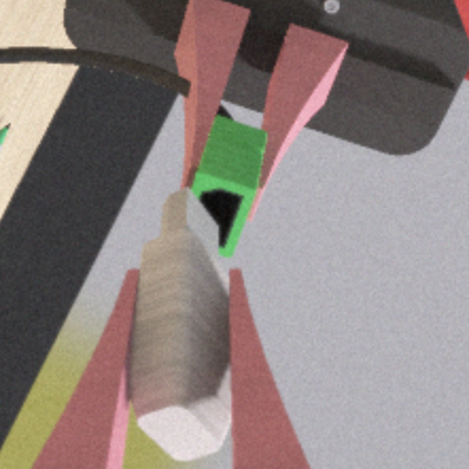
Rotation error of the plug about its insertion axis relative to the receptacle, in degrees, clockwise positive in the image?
-44.6
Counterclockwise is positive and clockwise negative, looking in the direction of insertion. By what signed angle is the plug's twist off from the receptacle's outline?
+44.6°
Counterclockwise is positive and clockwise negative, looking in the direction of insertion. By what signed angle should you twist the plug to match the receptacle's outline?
-44.6°
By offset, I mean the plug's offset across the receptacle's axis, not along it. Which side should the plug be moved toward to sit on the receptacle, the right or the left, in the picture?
right
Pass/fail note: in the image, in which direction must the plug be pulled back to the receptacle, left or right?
Right
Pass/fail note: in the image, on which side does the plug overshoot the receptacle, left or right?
Left
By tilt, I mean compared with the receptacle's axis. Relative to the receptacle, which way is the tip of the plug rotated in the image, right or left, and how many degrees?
Left, 10.1 degrees
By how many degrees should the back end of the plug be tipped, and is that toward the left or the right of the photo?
10.1°, toward the left.
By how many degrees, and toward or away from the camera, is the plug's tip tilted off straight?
5.8 degrees, toward the camera.
